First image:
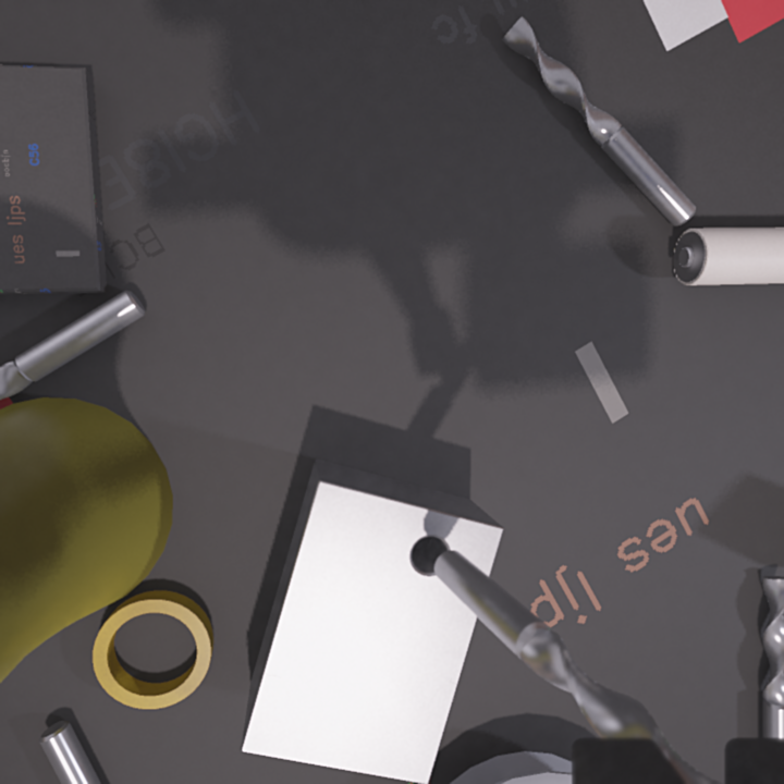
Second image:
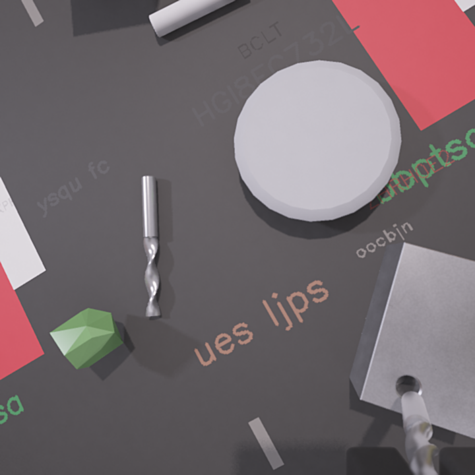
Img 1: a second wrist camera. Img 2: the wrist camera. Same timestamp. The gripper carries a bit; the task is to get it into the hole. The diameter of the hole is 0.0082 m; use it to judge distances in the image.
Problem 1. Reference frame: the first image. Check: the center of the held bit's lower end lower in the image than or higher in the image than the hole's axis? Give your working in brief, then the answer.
Leading end at [448, 564], hole at [430, 555]
Gap along the axis ≈ 9.8 mm
Pushed straight in, it lands at [437, 548]
Its miss has a component of 6.6 px up in the image
Scale that way ≈ 4.55 px/mm
Offset = 6.6 / 4.55 = 1.5 mm
So: higher
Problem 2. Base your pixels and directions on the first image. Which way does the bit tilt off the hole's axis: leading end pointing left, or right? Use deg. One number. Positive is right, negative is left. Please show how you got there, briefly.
Leading end at [448, 564]
50 mm back along its center line: [635, 733]
If it were straight, that would be at [550, 709]
The difference has a component of 92.9 px right
At about 7.72 px/mm, that's 92.9 / 7.72 = 12.0 mm
Its back end leans asin(12.0 / 50) = 14° that way, so its leading end points left
So: -14
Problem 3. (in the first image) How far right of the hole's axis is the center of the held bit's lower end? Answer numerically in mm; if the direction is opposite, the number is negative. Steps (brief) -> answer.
Leading end at [448, 564], hole at [430, 555]
Gap along the axis ≈ 9.8 mm
Pushed straight in, it lands at [437, 548]
Its miss has a component of 6.8 px right
Scale that way ≈ 4.54 px/mm
Offset = 6.8 / 4.54 = 1.5 mm
So: 1.5
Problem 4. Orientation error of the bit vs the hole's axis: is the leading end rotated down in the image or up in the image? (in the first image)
up
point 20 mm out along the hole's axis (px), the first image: [453, 591]
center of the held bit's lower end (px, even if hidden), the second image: [412, 401]
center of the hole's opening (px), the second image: [408, 387]
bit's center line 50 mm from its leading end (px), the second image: [423, 459]
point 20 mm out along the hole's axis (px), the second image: [428, 409]
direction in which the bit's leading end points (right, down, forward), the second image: [0.38, 0.17, 0.91]
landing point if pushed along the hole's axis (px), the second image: [403, 391]
